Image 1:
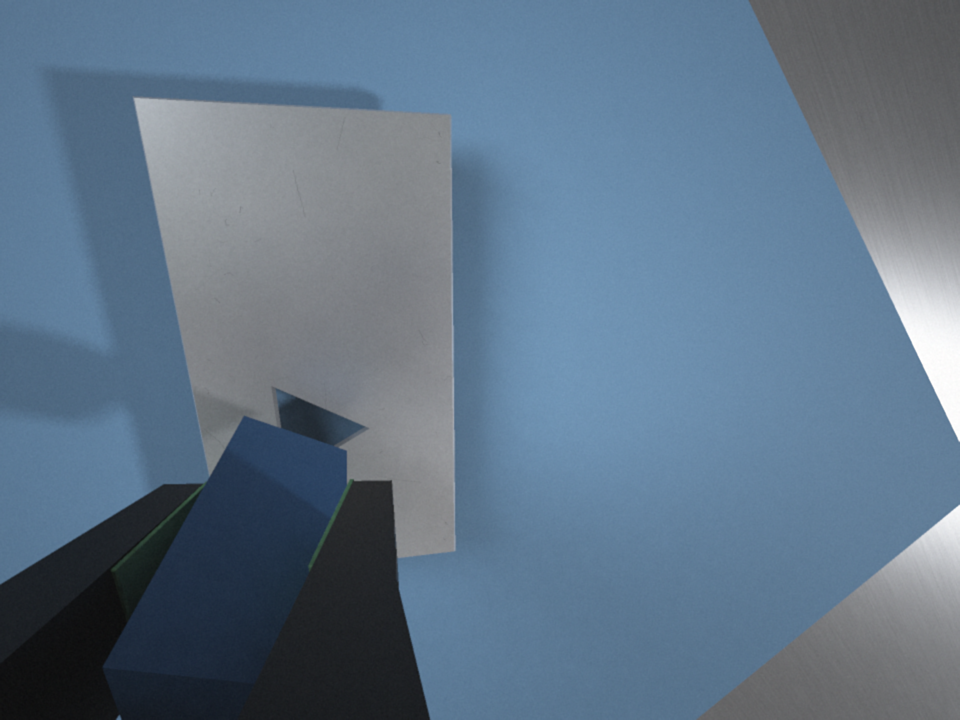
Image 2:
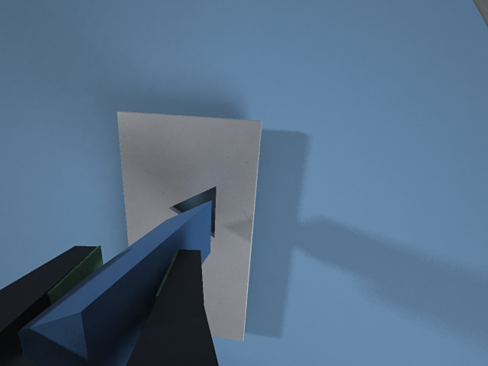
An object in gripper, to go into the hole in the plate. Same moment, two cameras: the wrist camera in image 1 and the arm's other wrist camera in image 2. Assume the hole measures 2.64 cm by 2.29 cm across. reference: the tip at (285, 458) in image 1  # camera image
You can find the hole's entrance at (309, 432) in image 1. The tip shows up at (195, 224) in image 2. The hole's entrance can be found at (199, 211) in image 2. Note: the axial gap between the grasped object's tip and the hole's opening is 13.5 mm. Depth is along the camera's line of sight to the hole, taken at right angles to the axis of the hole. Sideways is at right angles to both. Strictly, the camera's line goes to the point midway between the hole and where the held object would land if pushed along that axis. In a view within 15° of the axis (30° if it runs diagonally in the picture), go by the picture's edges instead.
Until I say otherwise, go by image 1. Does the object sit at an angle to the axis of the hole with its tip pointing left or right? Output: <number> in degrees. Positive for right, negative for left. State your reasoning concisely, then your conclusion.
Tip at (285, 458)
50 mm back along its center line: (227, 670)
If it were straight, that would be at (170, 677)
The difference has a component of 49.6 px right
At about 9.22 px/mm, that's 49.6 / 9.22 = 5.4 mm
Its tail end leans asin(5.4 / 50) = 6° that way, so its tip points left
So: -6
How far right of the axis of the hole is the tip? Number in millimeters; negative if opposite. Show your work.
Tip at (285, 458), hole at (309, 432)
Gap along the axis ≈ 13.5 mm
Pushed straight in, it lands at (298, 432)
Its miss has a component of 9.3 px left
Scale that way ≈ 4.04 px/mm
Offset = 9.3 / 4.04 = 2.3 mm
So: -2.3
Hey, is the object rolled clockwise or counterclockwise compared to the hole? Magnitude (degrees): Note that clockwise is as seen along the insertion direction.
0 degrees
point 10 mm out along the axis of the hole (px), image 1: (300, 450)
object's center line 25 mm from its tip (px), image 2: (160, 258)
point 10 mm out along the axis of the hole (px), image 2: (192, 220)
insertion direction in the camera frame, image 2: [0.12, -0.27, 0.96]
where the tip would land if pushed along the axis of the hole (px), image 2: (204, 211)
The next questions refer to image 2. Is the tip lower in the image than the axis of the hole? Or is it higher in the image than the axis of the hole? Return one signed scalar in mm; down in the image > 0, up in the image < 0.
+0.3
